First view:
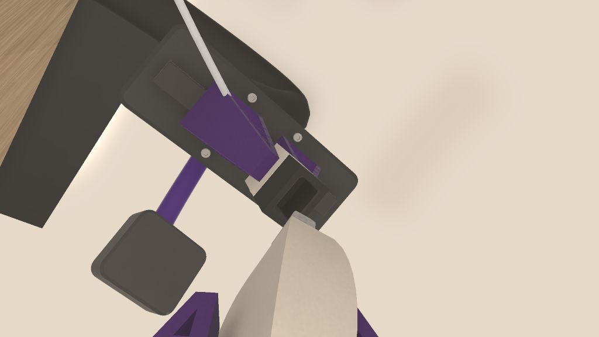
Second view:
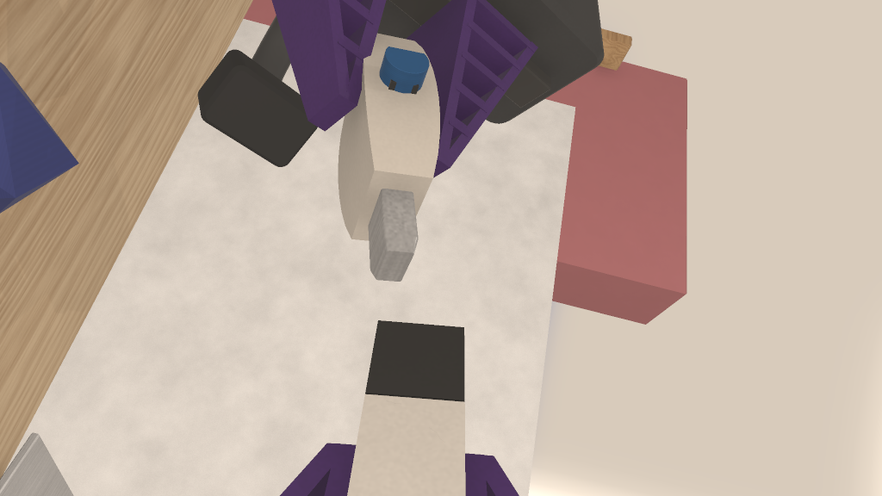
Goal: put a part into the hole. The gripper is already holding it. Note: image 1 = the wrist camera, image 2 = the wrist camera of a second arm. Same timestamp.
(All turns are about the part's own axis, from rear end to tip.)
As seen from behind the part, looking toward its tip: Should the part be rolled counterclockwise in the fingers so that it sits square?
Yes
